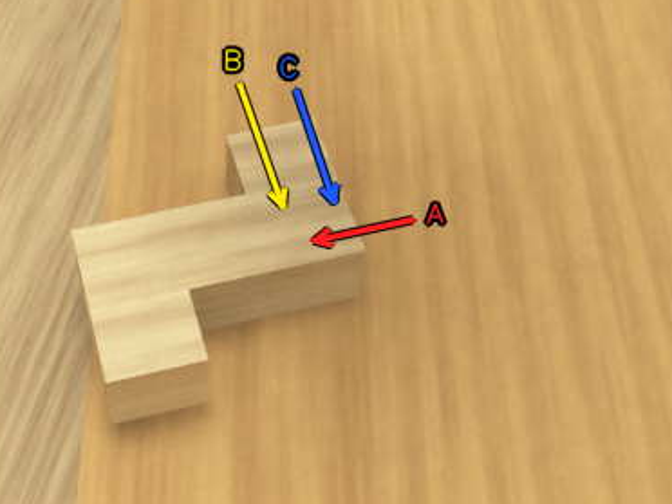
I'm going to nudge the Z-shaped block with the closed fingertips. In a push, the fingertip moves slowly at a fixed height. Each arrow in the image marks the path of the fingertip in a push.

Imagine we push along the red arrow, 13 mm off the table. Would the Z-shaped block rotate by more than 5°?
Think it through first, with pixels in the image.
The push goes from (412, 219) to (315, 240).
In the image, it goes mostly left.
The center of mass is at (217, 263).
The push's line passes through the center of mass.
Pushing left, through the center of mass, slides it with almost no turn.
Answer: No.
